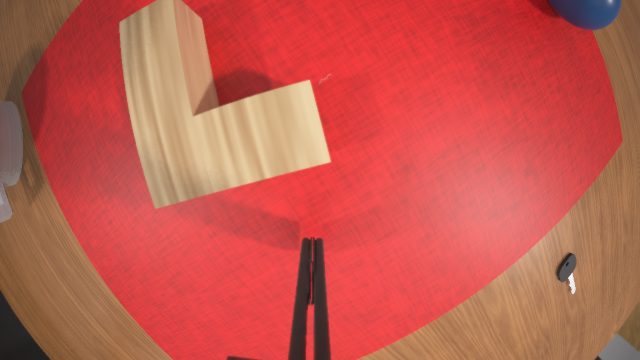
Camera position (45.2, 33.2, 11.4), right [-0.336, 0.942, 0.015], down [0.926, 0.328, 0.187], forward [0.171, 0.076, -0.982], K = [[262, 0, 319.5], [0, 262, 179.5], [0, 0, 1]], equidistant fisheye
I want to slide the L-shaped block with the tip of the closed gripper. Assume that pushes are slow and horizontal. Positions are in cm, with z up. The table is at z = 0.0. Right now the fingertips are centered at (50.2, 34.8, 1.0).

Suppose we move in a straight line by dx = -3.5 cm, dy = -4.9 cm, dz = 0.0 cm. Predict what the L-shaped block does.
It slides along with almost no turn.

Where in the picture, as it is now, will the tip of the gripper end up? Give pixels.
(228, 140)

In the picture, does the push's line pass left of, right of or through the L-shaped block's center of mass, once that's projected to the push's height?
Through it

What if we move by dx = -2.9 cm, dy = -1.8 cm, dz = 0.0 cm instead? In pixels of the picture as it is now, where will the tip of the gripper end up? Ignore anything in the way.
(293, 176)
